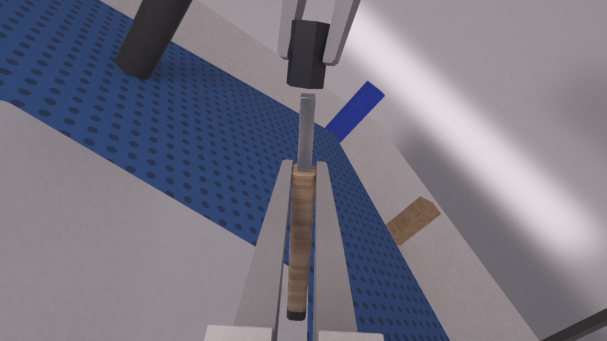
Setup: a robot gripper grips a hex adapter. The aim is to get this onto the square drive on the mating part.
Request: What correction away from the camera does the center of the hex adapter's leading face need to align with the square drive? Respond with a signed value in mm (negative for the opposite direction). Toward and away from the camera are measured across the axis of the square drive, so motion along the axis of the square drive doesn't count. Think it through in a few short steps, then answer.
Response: Leading end at x=304, y=86, square drive at x=308, y=95
Gap along the axis ≈ 3.5 mm
Pushed straight on, it lands at x=304, y=94
Its miss has a component of 0.2 px farther from the camera
Scale that way ≈ 0.71 px/mm
Offset = 0.2 / 0.71 = 0.3 mm
Answer: -0.3

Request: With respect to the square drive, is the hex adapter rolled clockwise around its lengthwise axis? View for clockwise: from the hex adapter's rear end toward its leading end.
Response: Yes

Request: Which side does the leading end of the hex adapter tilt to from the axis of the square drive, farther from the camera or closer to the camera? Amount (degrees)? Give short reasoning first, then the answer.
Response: If it were straight, the hex adapter would be seen about 75° from end-on
It's seen about 84° from end-on
Its rear end leans 84 - 75 = 9° farther from the camera, so its leading end points closer to the camera
Answer: Closer, 9 degrees

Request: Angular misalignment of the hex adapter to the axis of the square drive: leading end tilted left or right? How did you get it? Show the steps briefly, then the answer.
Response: Leading end at x=304, y=86
20 mm back along its center line: x=310, y=33
If it were straight, that would be at x=307, y=33
The difference has a component of 3.1 px right
At about 2.62 px/mm, that's 3.1 / 2.62 = 1.2 mm
Its rear end leans asin(1.2 / 20) = 3° that way, so its leading end points left
Answer: Left
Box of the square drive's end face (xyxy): [300, 92, 315, 97]
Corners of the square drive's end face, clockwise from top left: x=300, y=92, x=315, y=93, x=315, y=97, x=300, y=97
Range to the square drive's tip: 13.9 cm
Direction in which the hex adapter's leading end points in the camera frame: [-0.11, 0.93, 0.35]
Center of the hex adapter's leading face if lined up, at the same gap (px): x=308, y=86
